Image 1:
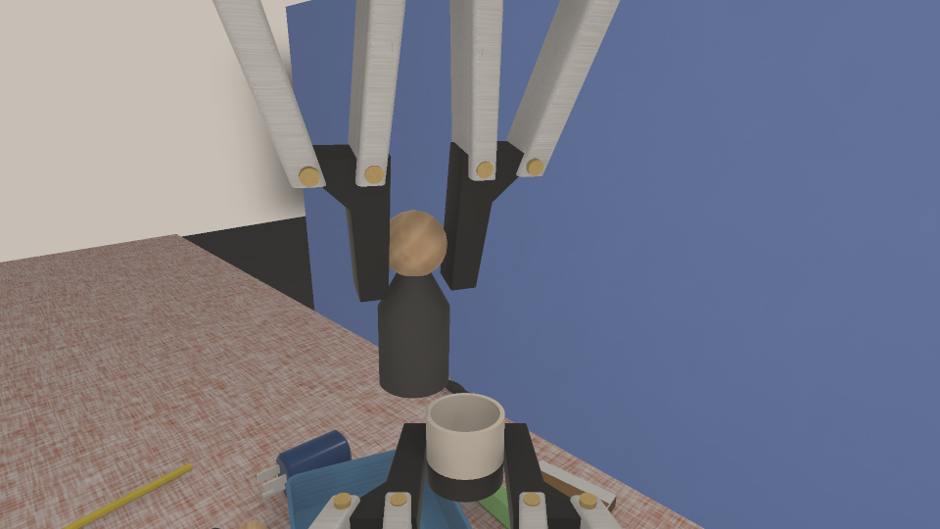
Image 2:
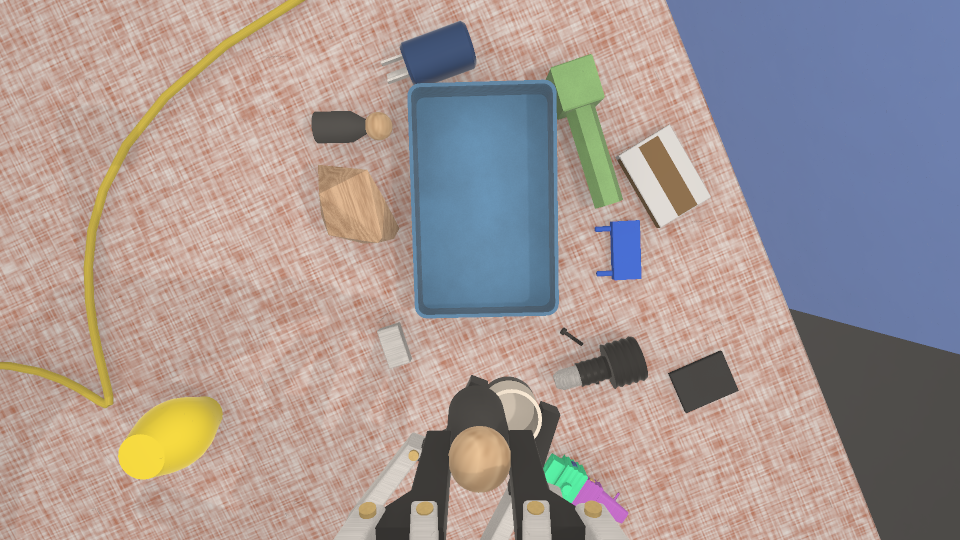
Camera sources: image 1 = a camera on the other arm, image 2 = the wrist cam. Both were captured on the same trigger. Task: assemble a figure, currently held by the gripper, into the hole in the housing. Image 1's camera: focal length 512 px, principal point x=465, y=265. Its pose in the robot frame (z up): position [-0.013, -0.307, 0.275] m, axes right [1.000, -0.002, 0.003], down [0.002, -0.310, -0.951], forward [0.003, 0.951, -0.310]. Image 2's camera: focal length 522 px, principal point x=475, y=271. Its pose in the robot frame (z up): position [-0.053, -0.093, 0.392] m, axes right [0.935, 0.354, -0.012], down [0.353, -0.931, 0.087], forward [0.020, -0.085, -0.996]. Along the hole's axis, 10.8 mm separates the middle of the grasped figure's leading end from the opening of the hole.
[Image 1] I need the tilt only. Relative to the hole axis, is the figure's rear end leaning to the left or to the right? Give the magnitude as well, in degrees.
Right, 1°

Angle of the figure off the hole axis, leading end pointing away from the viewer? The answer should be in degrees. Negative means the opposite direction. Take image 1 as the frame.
+1

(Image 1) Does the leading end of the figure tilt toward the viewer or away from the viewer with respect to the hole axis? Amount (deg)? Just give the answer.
Away, 1°

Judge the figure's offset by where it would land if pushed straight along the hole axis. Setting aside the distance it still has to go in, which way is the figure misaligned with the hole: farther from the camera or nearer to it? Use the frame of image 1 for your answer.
Farther

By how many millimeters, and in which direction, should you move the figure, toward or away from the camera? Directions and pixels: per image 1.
1 mm toward the camera
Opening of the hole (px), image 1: x=465, y=412
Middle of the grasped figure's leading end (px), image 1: x=414, y=381
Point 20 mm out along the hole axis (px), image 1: x=465, y=355
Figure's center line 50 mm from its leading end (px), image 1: x=413, y=227
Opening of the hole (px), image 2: x=511, y=419
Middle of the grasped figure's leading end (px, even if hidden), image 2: x=476, y=412
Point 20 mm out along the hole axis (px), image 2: x=515, y=435
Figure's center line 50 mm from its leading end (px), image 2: x=480, y=465
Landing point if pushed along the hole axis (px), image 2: x=475, y=404
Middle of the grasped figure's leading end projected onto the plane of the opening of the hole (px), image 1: x=415, y=411
